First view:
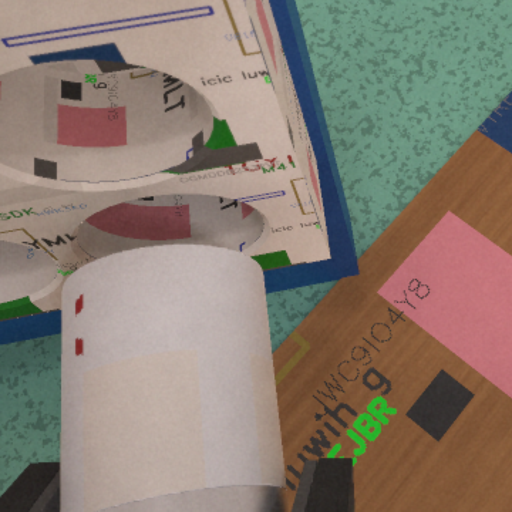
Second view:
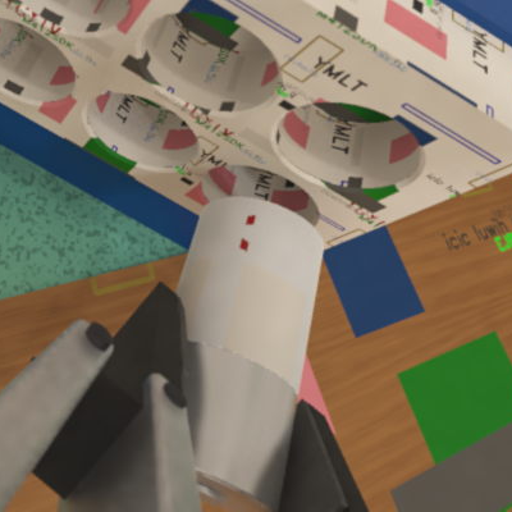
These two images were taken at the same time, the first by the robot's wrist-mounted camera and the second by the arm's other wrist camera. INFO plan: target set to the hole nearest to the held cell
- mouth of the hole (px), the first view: [174, 238]
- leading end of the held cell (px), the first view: [166, 283]
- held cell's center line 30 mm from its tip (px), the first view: [175, 459]
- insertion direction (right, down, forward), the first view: [-0.20, -0.87, 0.45]
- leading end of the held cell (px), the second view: [260, 231]
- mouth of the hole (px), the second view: [256, 202]
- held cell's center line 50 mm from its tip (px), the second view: [211, 430]
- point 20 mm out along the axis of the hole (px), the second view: [239, 265]
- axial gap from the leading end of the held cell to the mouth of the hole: 11.6 mm
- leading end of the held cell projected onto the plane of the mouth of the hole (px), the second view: [269, 194]
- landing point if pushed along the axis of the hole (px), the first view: [163, 223]
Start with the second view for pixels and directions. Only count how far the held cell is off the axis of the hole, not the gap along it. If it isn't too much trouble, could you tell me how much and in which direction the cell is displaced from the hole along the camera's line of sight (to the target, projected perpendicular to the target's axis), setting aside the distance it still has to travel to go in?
6.1 mm toward the camera
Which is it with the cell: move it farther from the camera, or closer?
Move it farther from the camera, 6.1 mm.
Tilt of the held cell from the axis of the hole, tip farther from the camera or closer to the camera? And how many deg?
0°
